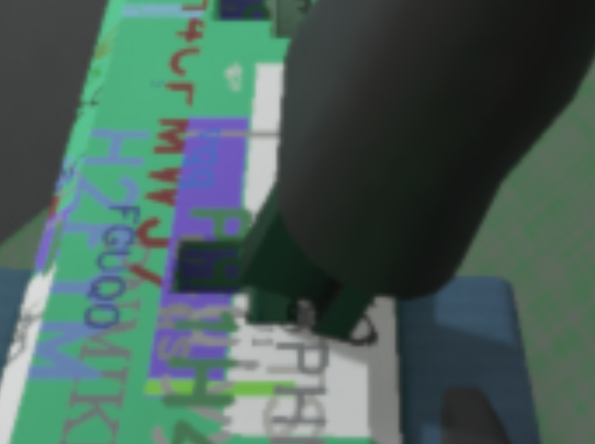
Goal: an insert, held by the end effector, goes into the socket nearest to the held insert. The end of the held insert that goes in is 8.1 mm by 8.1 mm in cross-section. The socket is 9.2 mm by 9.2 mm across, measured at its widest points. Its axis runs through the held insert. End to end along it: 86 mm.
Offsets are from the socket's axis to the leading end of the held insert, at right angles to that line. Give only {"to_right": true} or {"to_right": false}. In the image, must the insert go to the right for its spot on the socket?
{"to_right": false}
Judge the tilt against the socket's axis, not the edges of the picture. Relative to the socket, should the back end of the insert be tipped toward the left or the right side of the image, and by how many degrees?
Toward the left side, 20 degrees
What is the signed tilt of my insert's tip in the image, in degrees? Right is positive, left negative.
-20°
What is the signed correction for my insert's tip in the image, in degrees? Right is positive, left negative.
20°
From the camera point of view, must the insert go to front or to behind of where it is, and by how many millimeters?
To behind, 3 mm
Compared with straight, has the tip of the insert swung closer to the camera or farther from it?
farther
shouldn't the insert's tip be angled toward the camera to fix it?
yes
